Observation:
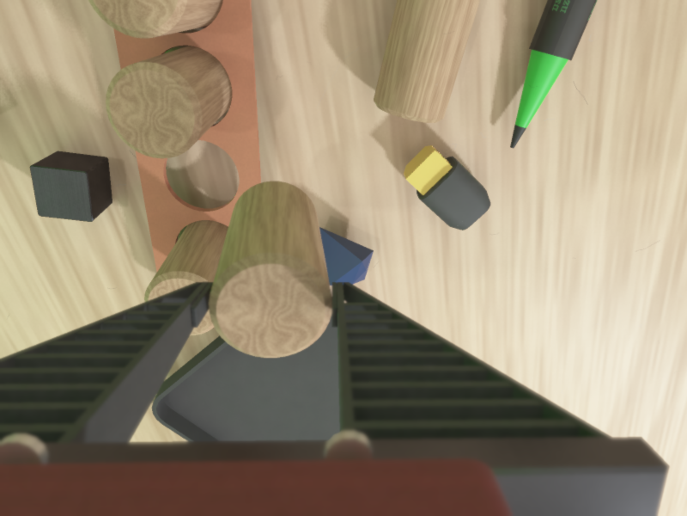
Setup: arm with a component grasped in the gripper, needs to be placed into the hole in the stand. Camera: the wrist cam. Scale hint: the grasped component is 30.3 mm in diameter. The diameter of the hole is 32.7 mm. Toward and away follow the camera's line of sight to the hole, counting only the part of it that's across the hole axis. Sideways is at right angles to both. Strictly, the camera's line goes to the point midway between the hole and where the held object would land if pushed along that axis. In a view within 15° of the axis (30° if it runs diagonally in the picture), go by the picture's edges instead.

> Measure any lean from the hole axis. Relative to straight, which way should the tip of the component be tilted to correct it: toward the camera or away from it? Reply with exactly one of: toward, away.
toward

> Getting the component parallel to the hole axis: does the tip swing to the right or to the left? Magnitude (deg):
Right, 3.5 degrees
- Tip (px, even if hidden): [275, 220]
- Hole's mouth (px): [201, 177]
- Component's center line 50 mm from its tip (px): [272, 287]
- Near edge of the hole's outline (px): [216, 145]
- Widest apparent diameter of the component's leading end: 74 px
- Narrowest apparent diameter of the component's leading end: 68 px
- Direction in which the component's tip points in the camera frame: [-0.12, -0.42, 0.90]
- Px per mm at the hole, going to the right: 2.4
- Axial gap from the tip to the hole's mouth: 44.6 mm
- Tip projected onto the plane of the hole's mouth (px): [286, 179]
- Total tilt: 6.2 degrees
